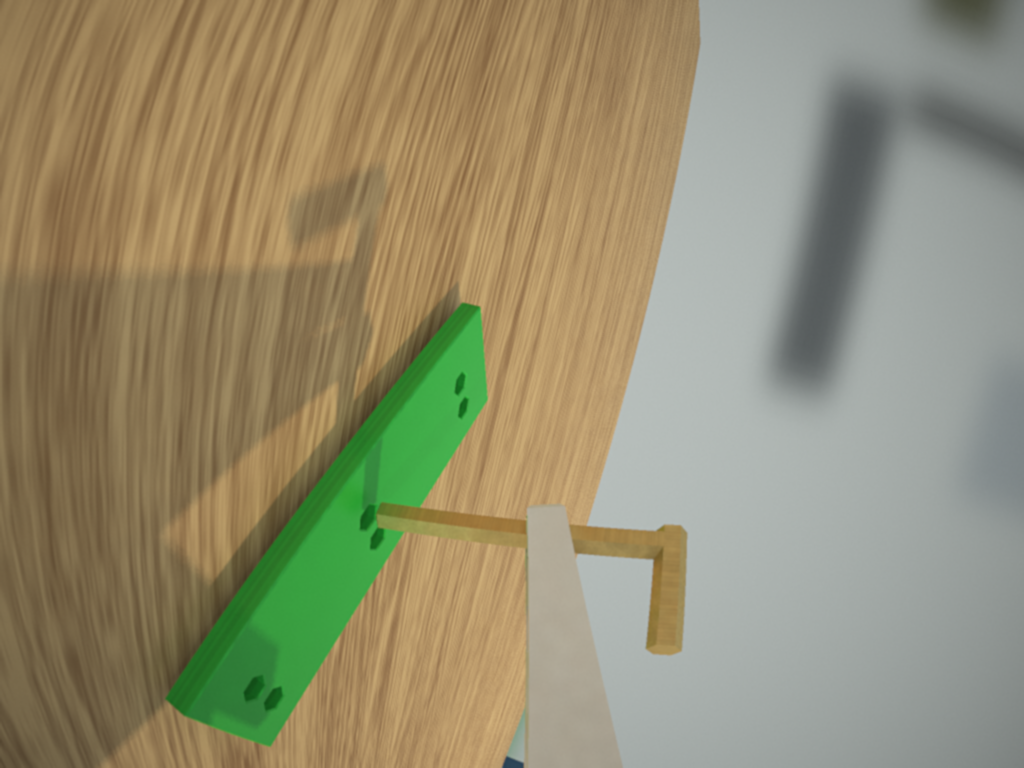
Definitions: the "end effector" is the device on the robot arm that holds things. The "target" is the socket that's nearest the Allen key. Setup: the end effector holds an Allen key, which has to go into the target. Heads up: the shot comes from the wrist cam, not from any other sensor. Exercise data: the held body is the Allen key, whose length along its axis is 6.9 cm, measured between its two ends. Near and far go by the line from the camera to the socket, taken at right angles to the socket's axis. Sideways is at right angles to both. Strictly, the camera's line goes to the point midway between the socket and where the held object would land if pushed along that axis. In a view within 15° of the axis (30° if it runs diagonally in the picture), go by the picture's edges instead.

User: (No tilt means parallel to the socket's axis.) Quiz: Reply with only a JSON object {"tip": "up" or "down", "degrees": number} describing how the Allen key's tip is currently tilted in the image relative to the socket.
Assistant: {"tip": "down", "degrees": 13}
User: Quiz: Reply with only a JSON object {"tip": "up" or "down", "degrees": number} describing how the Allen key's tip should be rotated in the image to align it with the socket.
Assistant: {"tip": "up", "degrees": 13}
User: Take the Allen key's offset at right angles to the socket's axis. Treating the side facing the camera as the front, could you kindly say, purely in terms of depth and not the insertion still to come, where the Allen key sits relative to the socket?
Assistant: In front of it
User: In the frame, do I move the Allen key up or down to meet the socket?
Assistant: down
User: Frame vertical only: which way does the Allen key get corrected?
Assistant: Toward the bottom
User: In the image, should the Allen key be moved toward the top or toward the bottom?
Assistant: Bottom
